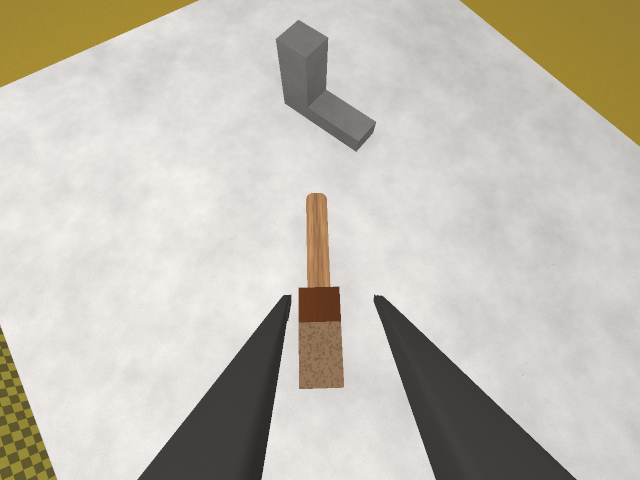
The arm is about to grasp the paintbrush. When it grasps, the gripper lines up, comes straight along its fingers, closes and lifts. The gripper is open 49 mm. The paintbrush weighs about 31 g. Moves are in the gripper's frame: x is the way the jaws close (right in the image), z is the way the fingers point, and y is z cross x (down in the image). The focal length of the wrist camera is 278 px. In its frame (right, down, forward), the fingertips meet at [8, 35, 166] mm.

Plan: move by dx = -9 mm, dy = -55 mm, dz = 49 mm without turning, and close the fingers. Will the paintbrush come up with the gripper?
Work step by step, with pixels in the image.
Open fingertips: [282, 193] and [352, 194]
Their height above the table: 53 mm
Way in: clear.
Between the pads: nothing. They close 70 mm to the side of it.
Answer: No
